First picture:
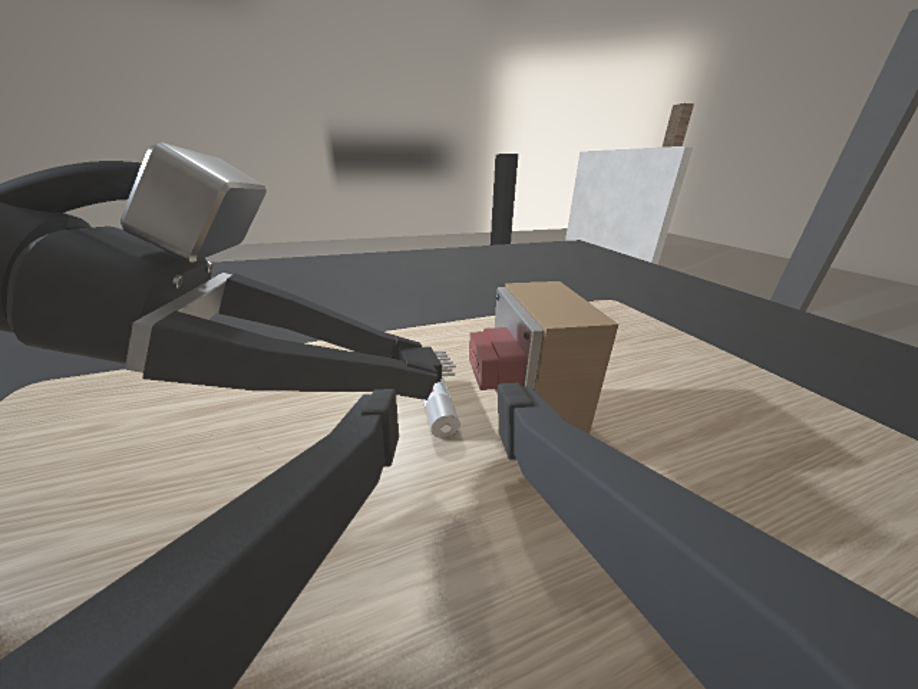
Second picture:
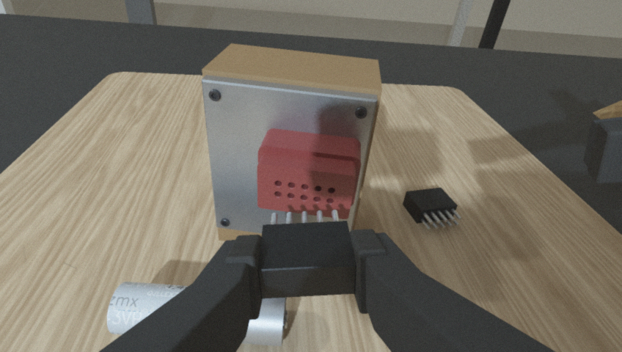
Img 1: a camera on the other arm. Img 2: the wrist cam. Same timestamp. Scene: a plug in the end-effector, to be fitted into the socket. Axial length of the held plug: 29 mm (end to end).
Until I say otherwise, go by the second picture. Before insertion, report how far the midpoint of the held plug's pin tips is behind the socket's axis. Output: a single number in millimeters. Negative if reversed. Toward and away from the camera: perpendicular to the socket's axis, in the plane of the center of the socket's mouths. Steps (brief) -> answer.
The second picture: leading end at [304, 219], socket at [304, 192]
The first picture: leading end at [449, 362], socket at [474, 359]
Let g be the gap along the axis, d the offset away from the second picture's camera, and s the offset to the right in the second picture
s ≈ 2.1 mm
In the second picture it looks 8.9 mm out along the axis: 0.61 g + 0.79 d - 0.01 s = 8.9
In the first picture it looks 15.1 mm out along the axis: 0.98 g + 0.12 d - 0.15 s = 15.1
Solving: g = 15.8 mm, d = -0.9 mm
Final answer: -0.9
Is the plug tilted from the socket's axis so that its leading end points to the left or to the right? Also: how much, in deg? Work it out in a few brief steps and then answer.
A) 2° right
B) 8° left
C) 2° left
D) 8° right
Leading end at [304, 219]
20 mm back along its center line: [306, 260]
If it were straight, that would be at [296, 264]
The difference has a component of 9.3 px to the right
At about 3.38 px/mm, that's 9.3 / 3.38 = 2.8 mm
Its tail end leans asin(2.8 / 20) = 8° that way, so its leading end points to the left
Final answer: B
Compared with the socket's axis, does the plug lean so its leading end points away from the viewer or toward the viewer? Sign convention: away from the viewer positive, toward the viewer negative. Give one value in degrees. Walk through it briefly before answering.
Leading end at [304, 219]
20 mm back along its center line: [306, 260]
If it were straight, that would be at [296, 264]
The difference has a component of 4.8 px toward the viewer
At about 2.3 px/mm, that's 4.8 / 2.3 = 2.1 mm
Its tail end leans asin(2.1 / 20) = 6° that way, so its leading end points away from the viewer
Final answer: 6
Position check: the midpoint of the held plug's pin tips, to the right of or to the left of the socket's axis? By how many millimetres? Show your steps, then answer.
Leading end at [304, 219], socket at [304, 192]
Gap along the axis ≈ 15.8 mm
Pushed straight in, it lands at [310, 191]
Its miss has a component of 5.5 px to the right
Scale that way ≈ 2.63 px/mm
Offset = 5.5 / 2.63 = 2.1 mm
Final answer: Right, 2.1 mm
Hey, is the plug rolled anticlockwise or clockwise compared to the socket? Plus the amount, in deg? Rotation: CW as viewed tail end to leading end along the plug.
Anticlockwise, 6°
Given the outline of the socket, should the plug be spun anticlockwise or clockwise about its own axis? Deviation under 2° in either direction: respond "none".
Clockwise
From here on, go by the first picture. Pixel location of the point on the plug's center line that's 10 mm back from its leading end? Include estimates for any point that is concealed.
[433, 363]
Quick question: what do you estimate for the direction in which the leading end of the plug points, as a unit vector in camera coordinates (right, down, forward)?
[0.95, -0.04, 0.30]
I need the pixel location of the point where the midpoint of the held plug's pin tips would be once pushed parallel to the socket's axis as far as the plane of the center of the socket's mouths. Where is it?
[475, 360]
